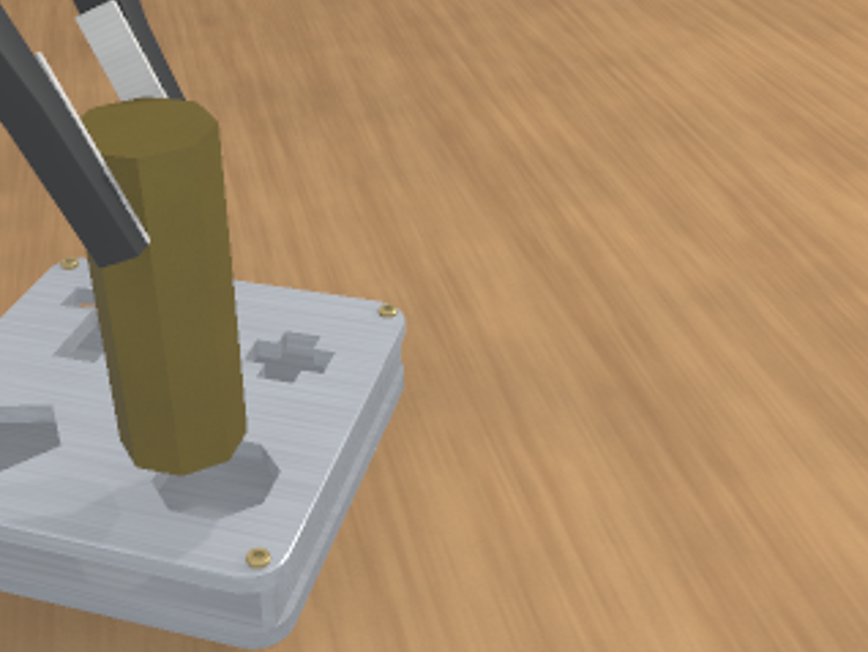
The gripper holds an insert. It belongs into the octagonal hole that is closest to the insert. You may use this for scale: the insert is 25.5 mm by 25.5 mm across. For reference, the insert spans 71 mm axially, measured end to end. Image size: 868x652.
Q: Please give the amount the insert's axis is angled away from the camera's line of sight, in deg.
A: 52.2°

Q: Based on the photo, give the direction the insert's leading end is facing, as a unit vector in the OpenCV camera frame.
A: [0.03, 0.80, 0.61]

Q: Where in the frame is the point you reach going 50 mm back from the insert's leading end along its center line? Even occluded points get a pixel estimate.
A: [155, 229]

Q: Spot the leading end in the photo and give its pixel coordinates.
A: [184, 435]

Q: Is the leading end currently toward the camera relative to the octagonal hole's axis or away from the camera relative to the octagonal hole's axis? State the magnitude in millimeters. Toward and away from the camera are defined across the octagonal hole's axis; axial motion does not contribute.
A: toward, 5.4 mm

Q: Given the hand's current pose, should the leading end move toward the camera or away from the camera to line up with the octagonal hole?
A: away

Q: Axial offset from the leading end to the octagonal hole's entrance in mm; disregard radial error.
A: 17.3 mm

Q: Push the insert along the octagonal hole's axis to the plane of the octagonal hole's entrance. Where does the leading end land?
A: [192, 494]

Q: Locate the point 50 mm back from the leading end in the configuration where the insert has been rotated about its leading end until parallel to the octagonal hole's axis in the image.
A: [154, 231]

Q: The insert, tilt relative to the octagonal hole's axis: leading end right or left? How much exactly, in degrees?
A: left, 0.2°
